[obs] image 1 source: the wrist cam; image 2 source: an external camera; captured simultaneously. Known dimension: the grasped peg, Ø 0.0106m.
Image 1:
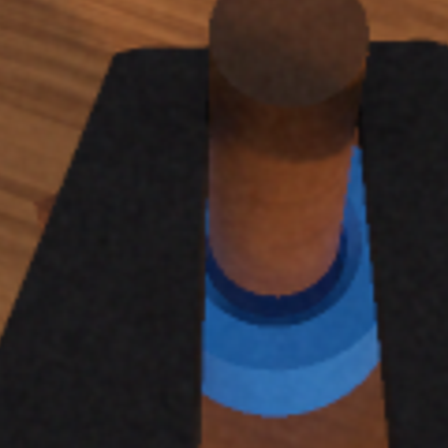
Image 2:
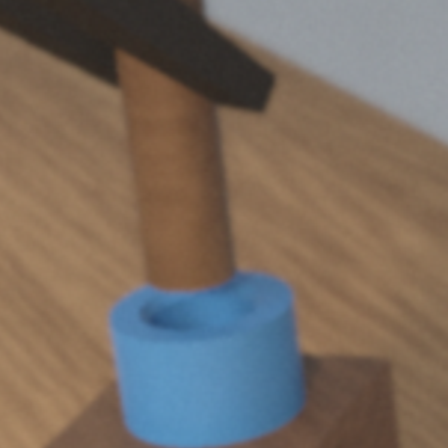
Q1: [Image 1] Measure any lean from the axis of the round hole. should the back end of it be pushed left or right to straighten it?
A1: left
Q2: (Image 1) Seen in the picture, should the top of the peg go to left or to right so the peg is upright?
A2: left
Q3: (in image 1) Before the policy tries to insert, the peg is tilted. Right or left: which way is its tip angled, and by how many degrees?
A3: Left, 2 degrees
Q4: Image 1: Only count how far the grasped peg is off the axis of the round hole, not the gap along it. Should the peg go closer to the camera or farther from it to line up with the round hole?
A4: Farther
